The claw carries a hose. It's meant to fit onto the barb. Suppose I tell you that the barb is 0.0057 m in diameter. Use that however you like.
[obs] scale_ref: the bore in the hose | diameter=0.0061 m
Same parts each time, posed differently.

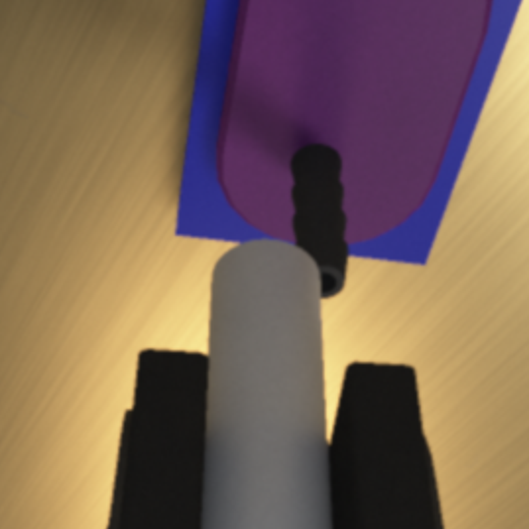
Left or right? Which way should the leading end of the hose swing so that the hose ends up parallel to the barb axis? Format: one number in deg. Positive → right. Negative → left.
-0.1

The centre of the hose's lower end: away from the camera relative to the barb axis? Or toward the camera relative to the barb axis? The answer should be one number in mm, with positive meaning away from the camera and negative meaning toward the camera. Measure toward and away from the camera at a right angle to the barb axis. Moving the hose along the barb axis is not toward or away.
-1.0

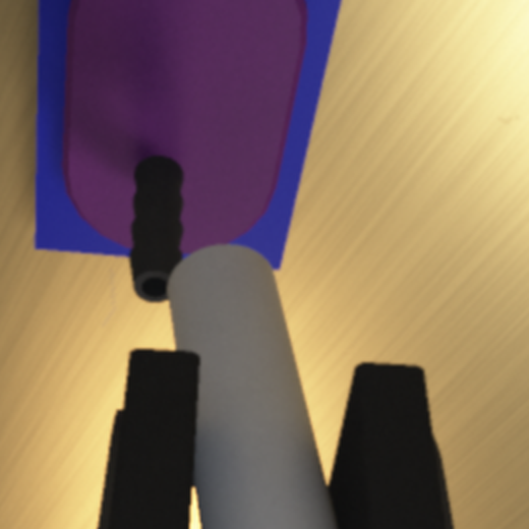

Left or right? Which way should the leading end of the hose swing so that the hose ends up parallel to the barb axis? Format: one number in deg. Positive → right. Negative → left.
6.1

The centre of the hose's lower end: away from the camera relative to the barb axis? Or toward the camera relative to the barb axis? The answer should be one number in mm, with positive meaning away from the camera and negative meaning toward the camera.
-3.6

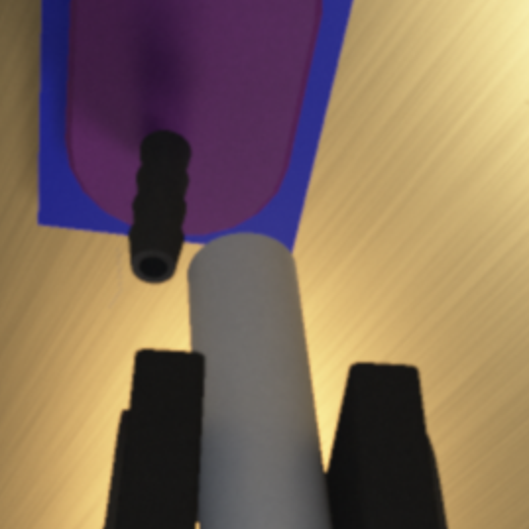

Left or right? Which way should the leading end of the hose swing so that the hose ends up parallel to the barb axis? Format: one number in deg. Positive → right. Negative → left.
4.8

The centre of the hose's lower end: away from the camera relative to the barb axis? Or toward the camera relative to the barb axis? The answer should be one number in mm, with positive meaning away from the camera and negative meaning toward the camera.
-0.9

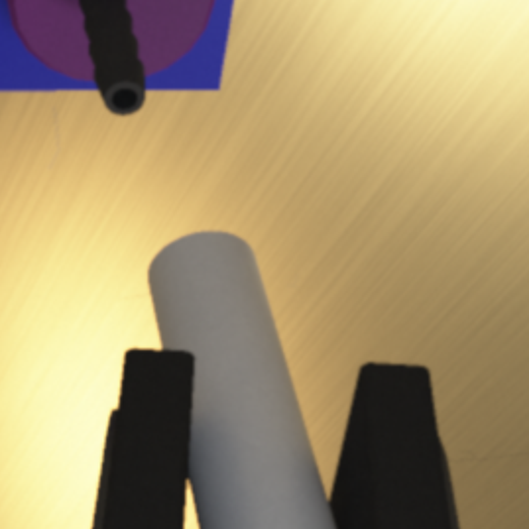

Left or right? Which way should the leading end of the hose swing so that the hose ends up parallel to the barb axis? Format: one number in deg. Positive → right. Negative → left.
0.0

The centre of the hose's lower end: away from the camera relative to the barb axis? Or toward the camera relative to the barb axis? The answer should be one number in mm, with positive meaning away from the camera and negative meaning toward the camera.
3.1
